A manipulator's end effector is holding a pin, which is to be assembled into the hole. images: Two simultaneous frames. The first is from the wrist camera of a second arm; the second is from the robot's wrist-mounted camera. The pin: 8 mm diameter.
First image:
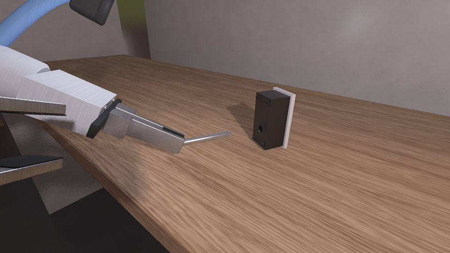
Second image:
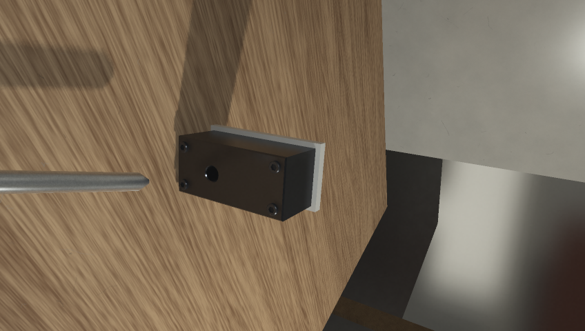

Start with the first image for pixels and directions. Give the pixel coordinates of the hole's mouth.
[260, 128]
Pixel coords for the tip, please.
[231, 133]
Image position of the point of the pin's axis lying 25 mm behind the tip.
[212, 136]
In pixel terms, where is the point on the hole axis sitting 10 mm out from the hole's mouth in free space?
[253, 130]
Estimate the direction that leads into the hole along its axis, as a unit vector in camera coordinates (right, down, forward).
[0.90, -0.17, 0.40]
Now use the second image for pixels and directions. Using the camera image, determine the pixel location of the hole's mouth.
[211, 173]
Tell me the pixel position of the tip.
[147, 181]
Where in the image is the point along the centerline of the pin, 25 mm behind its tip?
[91, 181]
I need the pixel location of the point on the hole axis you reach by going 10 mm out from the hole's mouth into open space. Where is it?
[198, 177]
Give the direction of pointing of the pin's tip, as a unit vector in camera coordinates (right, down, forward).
[0.57, 0.03, 0.82]
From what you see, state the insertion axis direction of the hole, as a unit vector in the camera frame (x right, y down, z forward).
[0.51, -0.18, 0.84]
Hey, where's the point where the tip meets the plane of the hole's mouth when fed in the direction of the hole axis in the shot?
[211, 165]
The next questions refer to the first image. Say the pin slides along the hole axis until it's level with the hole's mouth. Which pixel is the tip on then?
[258, 127]
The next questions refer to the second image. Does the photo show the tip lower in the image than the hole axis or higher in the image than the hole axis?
Higher
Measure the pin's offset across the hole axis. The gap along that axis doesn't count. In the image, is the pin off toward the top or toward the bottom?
Top
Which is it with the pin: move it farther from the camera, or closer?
Move it farther from the camera, 1.6 mm.
